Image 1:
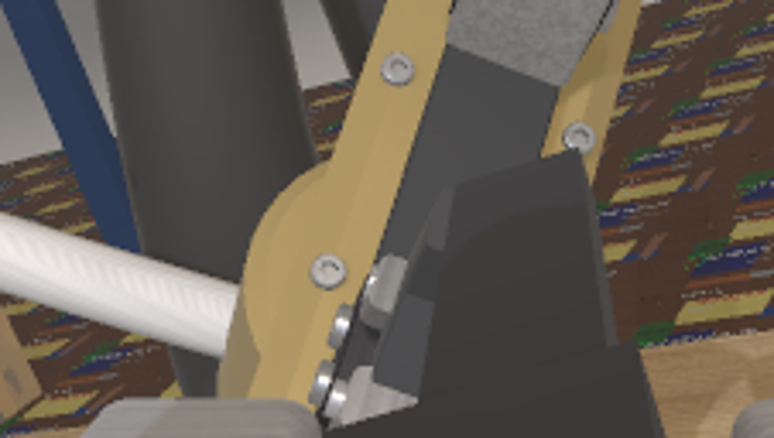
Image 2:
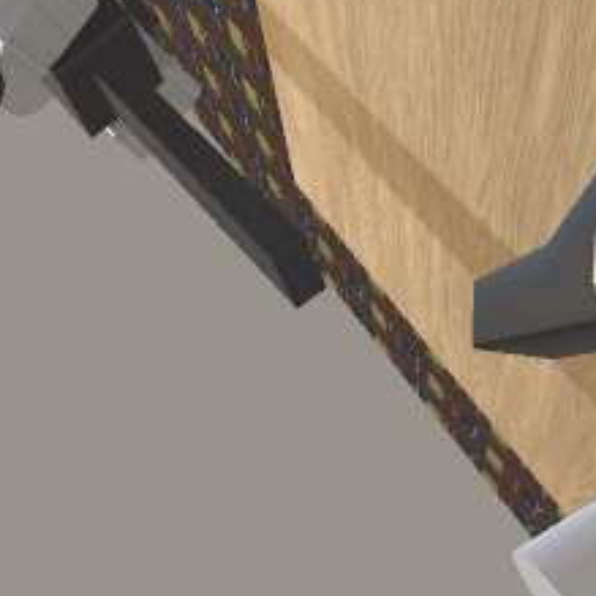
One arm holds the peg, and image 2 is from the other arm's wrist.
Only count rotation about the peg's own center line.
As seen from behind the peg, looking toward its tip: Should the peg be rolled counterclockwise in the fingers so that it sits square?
no
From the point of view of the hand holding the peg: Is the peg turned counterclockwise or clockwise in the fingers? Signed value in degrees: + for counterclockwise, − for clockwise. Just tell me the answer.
17
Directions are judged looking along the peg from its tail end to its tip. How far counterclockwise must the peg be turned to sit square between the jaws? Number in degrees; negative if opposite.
-17
